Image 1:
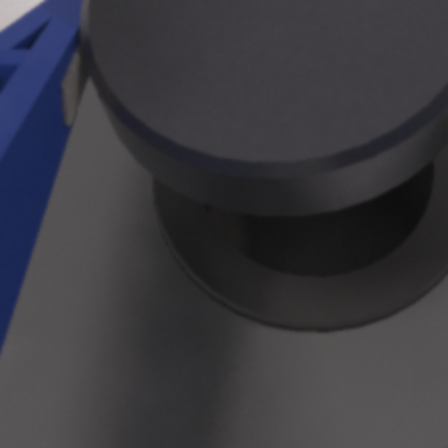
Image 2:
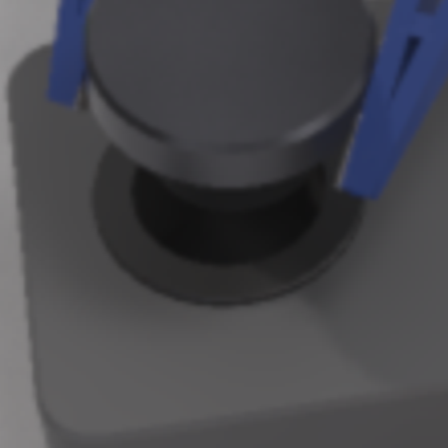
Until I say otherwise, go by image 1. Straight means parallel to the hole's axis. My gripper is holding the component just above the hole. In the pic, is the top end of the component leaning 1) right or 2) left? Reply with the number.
2
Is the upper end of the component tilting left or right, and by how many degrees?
Left, 3 degrees
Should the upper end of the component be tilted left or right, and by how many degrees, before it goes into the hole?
Right, 3 degrees
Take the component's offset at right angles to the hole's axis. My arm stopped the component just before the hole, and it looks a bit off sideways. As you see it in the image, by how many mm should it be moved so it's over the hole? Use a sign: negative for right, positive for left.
-1.3 mm
